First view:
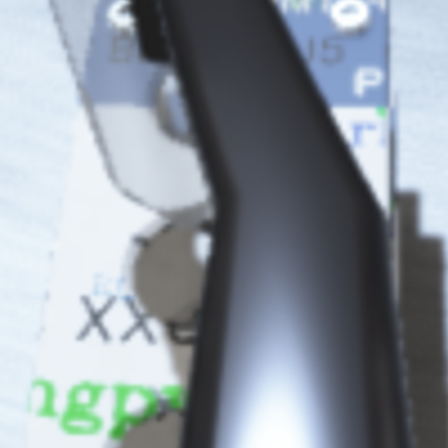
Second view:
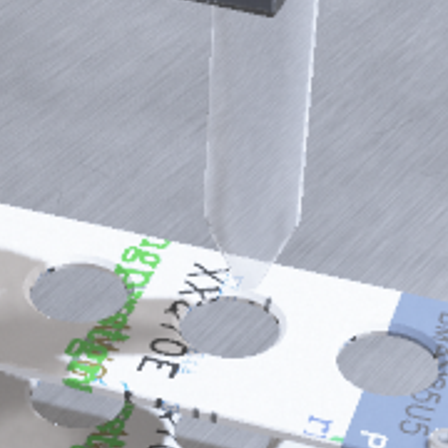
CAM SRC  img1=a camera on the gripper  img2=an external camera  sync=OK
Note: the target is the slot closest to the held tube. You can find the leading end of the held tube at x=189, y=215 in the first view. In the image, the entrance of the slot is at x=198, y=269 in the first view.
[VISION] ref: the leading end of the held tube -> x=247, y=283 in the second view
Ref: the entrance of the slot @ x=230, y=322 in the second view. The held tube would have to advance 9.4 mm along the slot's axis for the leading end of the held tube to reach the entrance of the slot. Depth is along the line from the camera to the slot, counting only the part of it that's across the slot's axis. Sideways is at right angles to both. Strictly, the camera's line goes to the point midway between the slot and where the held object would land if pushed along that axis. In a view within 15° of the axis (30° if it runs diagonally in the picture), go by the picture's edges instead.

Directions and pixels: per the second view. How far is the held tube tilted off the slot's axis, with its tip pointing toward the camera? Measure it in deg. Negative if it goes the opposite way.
0
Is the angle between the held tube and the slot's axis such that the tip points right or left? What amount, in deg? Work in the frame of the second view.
Right, 1°
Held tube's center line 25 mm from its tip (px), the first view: x=156, y=99
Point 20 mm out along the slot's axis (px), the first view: x=172, y=186
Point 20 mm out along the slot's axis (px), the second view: x=236, y=229
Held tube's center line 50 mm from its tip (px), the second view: x=263, y=29
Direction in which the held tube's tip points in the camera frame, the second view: [0.01, 0.76, 0.65]
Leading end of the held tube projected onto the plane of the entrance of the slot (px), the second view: x=244, y=325
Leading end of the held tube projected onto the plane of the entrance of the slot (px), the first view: x=200, y=252
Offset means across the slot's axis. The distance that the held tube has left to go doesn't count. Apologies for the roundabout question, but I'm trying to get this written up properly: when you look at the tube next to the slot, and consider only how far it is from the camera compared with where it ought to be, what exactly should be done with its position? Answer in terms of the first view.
Move it closer to the camera
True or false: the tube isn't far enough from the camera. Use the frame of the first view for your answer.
False
